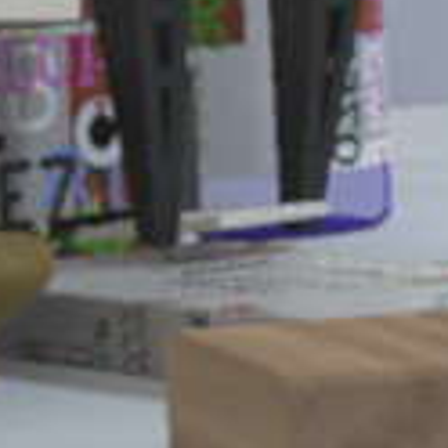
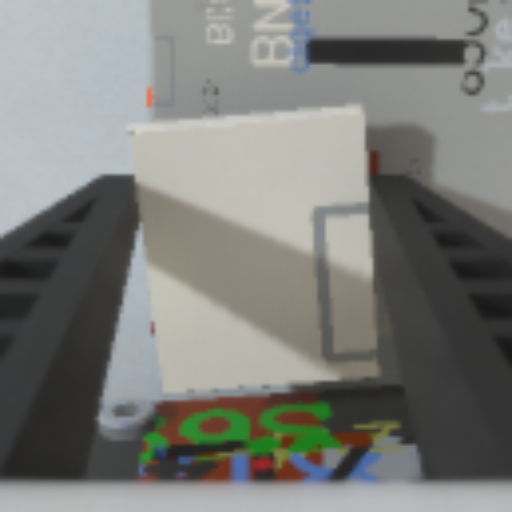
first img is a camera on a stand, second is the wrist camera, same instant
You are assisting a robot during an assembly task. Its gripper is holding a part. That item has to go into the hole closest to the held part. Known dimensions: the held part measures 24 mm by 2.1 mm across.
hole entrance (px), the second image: (262, 446)
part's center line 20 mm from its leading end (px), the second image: (255, 222)
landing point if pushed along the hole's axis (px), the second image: (276, 442)
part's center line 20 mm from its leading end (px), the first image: (219, 220)
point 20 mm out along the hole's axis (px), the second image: (248, 284)
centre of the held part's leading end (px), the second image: (270, 381)
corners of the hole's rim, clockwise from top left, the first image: (47, 219), (162, 204), (163, 223), (48, 239)
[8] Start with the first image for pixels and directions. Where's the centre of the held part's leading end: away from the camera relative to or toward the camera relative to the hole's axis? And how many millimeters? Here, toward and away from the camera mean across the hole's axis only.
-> 1.5 mm toward
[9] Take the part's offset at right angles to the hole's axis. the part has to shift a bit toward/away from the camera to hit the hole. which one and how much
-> away, 1.5 mm
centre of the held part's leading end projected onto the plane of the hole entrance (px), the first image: (99, 225)
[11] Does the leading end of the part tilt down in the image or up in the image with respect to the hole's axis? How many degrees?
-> 6° down
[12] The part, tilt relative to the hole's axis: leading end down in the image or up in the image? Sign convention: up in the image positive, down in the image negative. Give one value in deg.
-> -6
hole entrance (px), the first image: (106, 221)
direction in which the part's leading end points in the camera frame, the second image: [0.09, 0.90, 0.42]
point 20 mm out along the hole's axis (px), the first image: (192, 226)
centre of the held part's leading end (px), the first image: (132, 227)
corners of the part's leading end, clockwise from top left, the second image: (164, 384), (377, 368), (378, 378), (163, 395)
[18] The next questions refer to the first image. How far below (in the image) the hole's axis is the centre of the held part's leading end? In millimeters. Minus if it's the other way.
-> 0.8
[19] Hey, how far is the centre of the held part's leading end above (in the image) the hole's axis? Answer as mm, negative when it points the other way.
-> -0.8
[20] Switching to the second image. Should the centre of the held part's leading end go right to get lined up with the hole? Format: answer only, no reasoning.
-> no
